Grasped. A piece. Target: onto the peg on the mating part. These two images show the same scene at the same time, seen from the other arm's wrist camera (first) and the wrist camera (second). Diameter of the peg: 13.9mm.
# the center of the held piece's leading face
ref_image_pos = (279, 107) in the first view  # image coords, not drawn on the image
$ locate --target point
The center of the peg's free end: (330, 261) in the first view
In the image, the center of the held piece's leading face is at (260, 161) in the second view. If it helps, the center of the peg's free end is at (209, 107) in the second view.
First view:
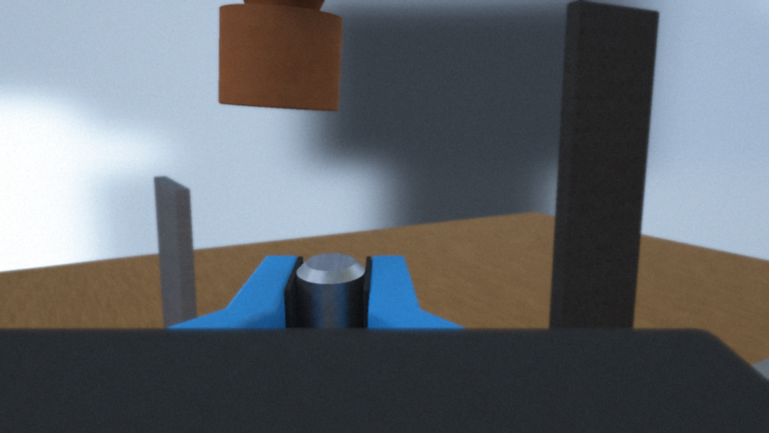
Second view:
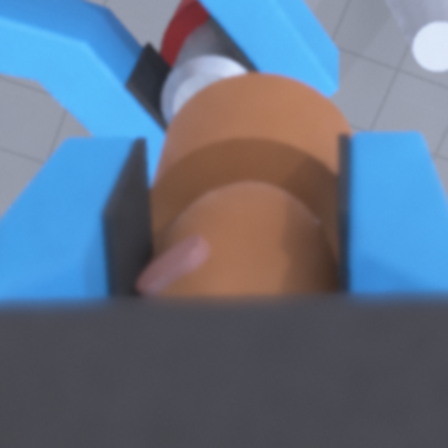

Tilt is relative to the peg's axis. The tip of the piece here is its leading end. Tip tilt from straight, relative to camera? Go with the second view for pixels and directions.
6° toward the camera.

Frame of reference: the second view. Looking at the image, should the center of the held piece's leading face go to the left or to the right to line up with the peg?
Left

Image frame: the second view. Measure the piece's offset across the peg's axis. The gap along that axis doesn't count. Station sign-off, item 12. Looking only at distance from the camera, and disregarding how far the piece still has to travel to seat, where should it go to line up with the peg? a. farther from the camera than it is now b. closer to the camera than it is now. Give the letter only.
a

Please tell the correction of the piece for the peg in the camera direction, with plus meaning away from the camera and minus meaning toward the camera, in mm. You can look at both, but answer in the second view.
+6 mm
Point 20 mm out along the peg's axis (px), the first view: (327, 164)
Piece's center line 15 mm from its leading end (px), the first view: (281, 25)
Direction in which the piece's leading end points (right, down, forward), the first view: [-0.07, 0.98, 0.19]
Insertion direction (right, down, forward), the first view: [0.00, 0.96, 0.28]
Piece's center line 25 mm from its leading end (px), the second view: (245, 277)
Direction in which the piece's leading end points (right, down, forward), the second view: [-0.01, -0.38, 0.93]
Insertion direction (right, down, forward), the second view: [-0.01, -0.27, 0.96]
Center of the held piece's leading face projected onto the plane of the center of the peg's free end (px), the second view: (274, 83)
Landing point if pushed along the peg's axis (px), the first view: (287, 256)

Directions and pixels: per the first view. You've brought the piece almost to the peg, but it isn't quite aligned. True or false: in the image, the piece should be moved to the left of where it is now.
False

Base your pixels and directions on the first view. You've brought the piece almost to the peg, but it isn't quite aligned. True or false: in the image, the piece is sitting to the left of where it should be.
True

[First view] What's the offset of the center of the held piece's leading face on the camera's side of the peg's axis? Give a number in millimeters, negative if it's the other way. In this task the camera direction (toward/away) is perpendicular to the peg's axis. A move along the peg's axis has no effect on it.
-4

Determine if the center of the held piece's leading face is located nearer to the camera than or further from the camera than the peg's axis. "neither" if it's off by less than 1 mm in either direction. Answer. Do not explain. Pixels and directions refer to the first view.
Further
